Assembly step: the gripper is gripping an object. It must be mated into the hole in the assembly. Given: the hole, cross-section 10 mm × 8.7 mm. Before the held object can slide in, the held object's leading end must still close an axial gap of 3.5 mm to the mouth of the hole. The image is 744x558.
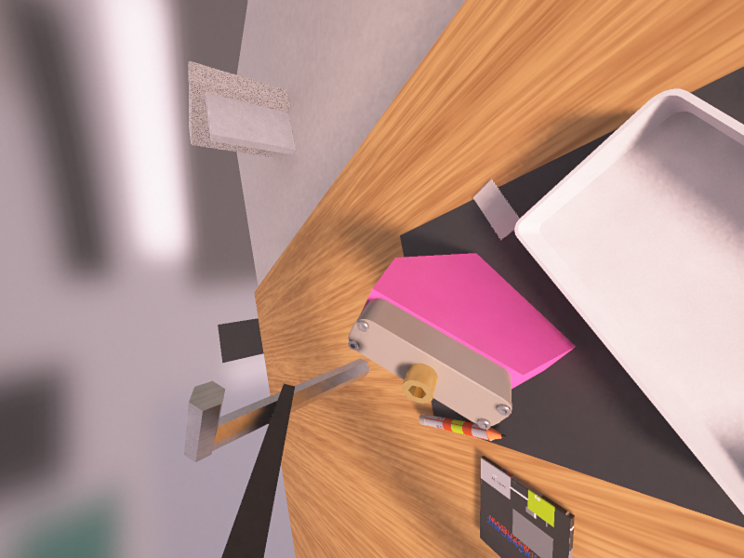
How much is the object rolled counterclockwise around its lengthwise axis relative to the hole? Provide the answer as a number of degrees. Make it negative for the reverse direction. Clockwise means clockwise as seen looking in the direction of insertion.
2
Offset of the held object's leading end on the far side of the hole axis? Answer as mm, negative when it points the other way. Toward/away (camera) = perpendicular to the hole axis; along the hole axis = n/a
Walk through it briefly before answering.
Tip at (364, 366), hole at (417, 392)
Gap along the axis ≈ 3.5 mm
Pushed straight in, it lands at (366, 362)
Its miss has a component of 4.7 px closer to the camera
Scale that way ≈ 1.18 px/mm
Offset = 4.7 / 1.18 = 4.0 mm
=> -4.0
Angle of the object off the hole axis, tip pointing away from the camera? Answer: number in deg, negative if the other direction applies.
11
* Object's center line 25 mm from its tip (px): (325, 384)
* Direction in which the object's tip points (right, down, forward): [0.70, -0.11, 0.70]
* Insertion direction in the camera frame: [0.38, -0.48, 0.79]
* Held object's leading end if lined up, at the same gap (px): (415, 397)
